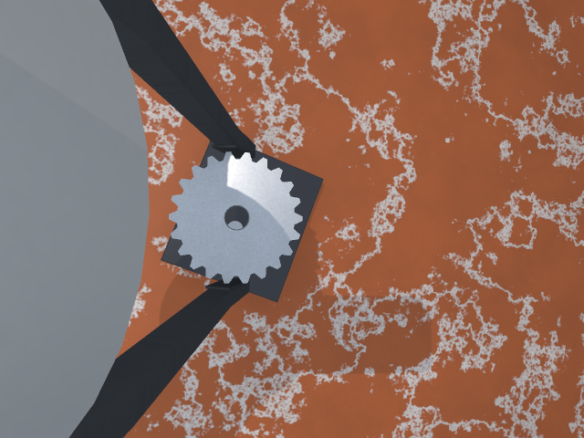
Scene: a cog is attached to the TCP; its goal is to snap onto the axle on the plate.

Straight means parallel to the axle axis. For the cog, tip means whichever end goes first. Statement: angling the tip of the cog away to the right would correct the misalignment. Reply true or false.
false
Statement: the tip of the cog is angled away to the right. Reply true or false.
true
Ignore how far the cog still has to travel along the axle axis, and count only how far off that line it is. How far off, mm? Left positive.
2.6 mm
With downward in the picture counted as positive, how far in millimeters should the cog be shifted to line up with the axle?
+3.4 mm
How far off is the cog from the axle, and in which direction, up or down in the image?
3.4 mm up
